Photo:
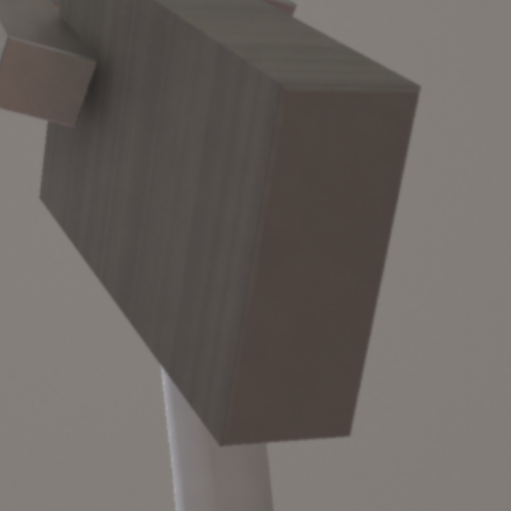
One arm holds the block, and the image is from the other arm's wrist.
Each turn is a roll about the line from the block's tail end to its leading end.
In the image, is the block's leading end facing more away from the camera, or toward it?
Toward
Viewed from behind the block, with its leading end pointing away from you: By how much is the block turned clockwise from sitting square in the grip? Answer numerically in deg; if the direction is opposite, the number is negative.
12
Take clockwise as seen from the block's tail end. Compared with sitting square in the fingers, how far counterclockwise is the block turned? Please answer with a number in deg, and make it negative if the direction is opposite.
-12
